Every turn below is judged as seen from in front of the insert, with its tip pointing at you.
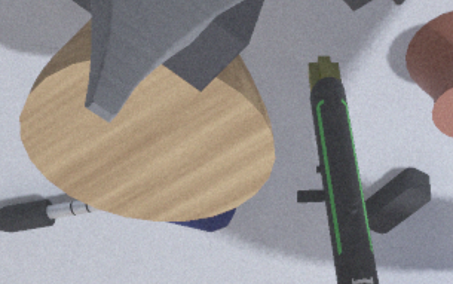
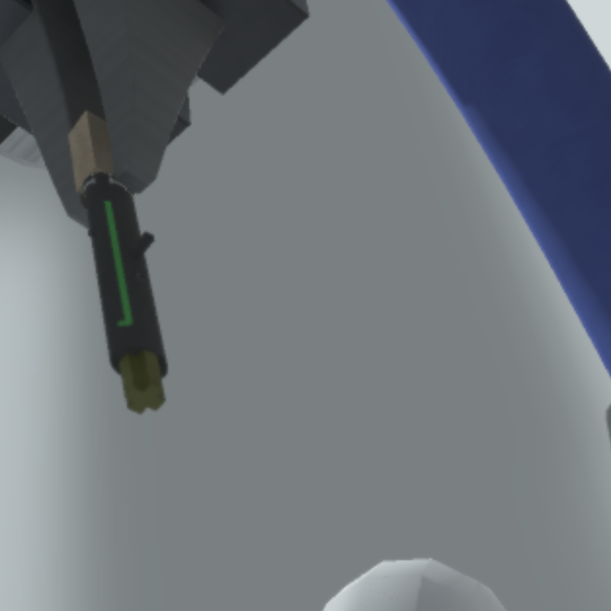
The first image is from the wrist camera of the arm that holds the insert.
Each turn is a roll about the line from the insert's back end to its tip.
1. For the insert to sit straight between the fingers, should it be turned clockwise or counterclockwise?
clockwise
